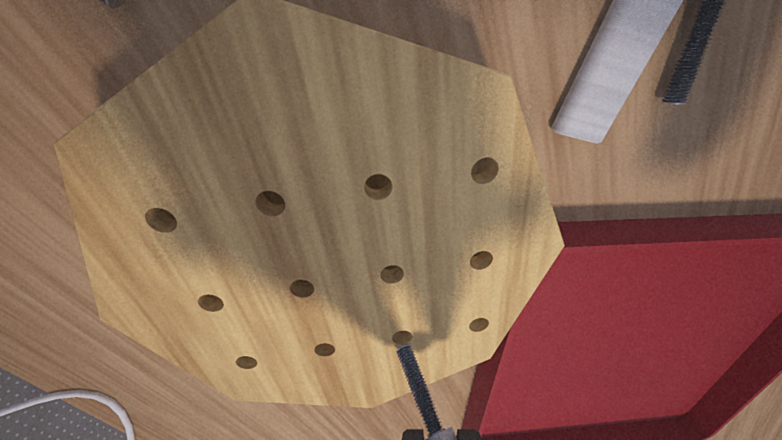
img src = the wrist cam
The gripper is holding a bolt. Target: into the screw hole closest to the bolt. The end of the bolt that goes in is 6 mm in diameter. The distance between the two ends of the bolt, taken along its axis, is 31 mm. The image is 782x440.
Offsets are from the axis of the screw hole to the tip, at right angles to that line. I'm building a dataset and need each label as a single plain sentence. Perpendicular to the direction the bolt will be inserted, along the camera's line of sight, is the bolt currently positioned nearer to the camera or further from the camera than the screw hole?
It is positioned further from the camera.
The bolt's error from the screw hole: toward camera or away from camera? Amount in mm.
Away from camera, 3.7 mm.
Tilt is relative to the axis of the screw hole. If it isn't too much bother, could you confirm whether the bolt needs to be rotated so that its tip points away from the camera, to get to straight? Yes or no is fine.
Yes
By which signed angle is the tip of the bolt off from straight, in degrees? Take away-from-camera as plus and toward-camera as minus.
-23°
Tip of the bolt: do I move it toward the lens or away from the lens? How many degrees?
Away from the lens, 23°
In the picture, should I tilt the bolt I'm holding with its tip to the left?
No
